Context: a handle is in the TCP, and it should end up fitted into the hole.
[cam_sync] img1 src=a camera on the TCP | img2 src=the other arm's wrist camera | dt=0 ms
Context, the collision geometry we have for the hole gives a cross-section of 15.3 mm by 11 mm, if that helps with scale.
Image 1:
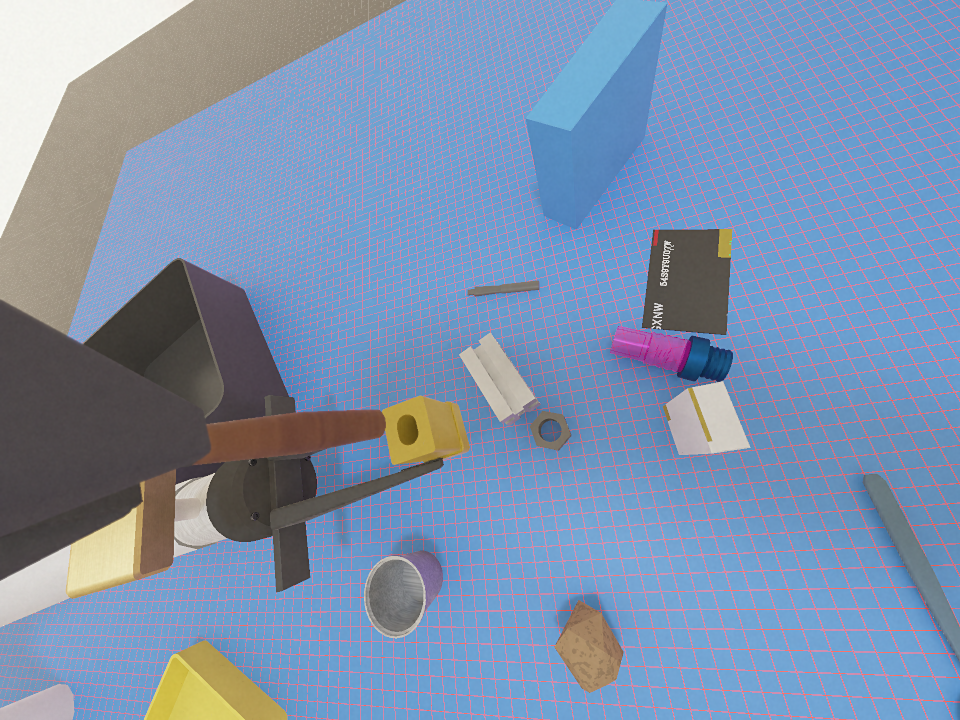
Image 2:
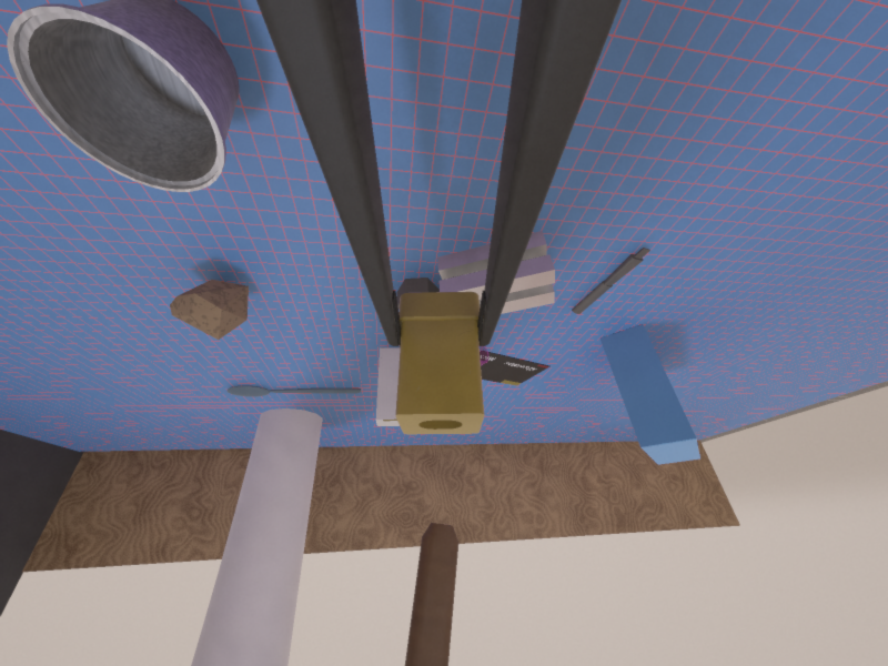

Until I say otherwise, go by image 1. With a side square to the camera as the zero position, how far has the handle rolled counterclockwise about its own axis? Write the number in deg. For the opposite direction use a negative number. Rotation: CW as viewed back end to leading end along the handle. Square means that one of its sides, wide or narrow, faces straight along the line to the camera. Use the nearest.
1
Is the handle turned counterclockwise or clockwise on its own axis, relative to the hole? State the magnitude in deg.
clockwise, 11°
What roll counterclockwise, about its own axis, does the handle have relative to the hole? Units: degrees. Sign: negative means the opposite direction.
-11
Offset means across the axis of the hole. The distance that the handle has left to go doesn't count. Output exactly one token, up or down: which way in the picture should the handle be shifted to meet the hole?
down
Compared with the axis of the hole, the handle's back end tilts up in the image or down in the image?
down
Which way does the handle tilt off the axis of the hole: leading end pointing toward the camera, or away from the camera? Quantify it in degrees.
away, 5°
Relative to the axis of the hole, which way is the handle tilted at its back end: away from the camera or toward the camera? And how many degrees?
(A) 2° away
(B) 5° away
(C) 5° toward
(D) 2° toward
C
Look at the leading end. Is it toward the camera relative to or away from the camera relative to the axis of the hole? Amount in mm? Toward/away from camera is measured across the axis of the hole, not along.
toward, 4 mm
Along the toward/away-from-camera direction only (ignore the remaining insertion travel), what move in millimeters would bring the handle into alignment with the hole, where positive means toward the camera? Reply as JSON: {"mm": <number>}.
{"mm": -4}
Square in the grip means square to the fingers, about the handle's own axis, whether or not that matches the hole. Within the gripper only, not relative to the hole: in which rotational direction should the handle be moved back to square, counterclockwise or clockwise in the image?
Counterclockwise
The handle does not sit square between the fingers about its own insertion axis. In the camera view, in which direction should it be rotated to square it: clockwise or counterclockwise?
Counterclockwise
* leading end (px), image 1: [381, 423]
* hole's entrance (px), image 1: [407, 429]
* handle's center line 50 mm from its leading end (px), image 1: [286, 434]
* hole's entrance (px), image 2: [440, 424]
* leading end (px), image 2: [442, 524]
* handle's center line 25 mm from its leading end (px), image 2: [430, 629]
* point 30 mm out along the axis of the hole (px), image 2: [441, 524]
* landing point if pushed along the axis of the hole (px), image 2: [441, 428]
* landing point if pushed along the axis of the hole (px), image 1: [415, 426]
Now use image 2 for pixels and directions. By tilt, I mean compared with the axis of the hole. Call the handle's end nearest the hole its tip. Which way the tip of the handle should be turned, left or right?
It should be turned to the left.
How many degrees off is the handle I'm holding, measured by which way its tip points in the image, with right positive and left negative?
8°
